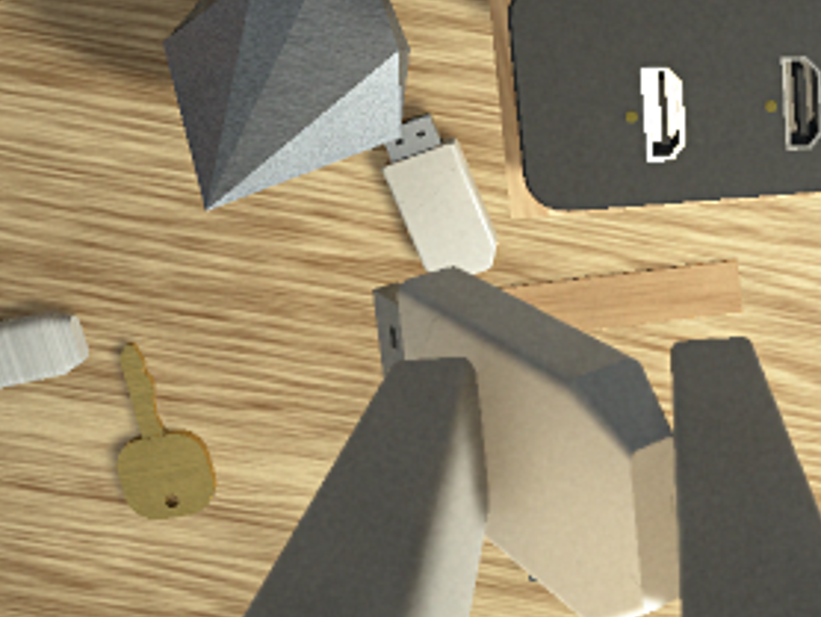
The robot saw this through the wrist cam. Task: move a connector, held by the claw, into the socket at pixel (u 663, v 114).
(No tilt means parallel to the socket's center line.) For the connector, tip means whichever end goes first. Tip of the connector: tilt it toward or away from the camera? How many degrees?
Toward, 11°
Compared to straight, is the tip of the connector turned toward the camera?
No
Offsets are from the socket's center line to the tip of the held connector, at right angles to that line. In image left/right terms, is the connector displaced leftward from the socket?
Yes
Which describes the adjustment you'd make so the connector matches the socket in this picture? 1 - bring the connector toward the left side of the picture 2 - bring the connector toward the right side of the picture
2
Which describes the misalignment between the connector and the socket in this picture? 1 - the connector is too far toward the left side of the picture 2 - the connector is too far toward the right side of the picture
1
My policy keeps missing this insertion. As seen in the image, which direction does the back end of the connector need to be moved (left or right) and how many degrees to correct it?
Left, 32 degrees
